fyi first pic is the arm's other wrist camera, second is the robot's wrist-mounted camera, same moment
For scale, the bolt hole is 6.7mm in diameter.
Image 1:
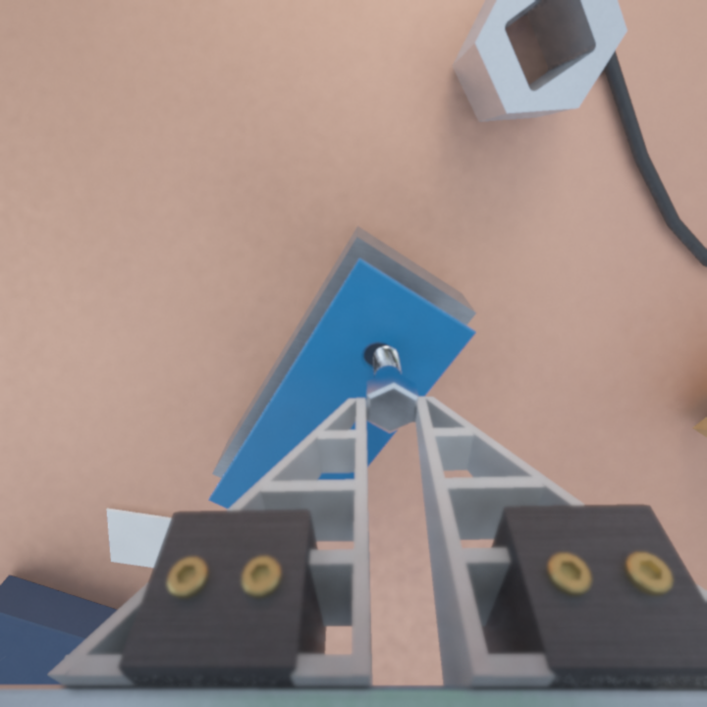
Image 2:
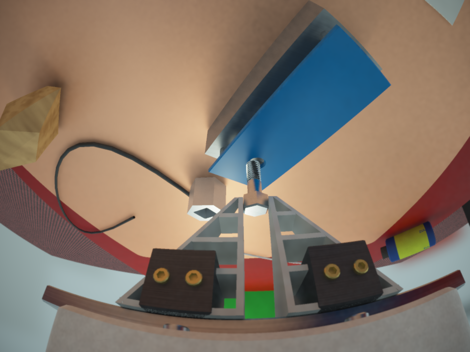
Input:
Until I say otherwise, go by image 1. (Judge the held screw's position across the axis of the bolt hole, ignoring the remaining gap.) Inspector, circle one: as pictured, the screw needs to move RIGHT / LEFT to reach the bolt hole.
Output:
Left
